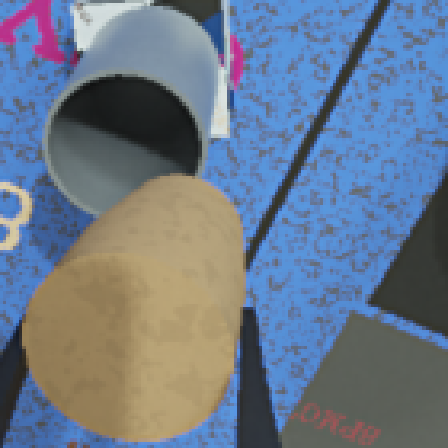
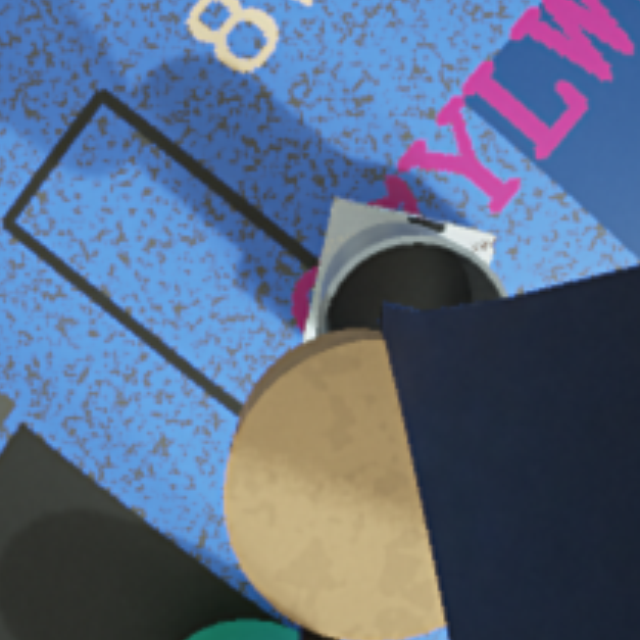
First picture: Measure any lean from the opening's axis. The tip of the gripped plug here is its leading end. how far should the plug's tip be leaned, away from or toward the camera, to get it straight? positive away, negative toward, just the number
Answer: -3°
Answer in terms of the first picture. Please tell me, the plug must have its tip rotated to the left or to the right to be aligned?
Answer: To the left.
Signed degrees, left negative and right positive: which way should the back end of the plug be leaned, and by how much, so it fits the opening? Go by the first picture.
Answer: +7°
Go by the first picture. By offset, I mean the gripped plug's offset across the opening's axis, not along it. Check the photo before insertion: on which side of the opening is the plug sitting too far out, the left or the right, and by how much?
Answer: The right, 15.3 mm
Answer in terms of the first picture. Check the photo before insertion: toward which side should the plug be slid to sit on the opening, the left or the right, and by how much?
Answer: The left, 15.3 mm
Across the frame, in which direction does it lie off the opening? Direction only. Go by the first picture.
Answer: right
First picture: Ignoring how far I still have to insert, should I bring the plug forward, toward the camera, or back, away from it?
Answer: I should bring it forward.
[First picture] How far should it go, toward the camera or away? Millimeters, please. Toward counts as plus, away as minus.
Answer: +6.6 mm
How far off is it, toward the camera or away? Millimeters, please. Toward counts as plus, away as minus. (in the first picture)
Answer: -6.6 mm
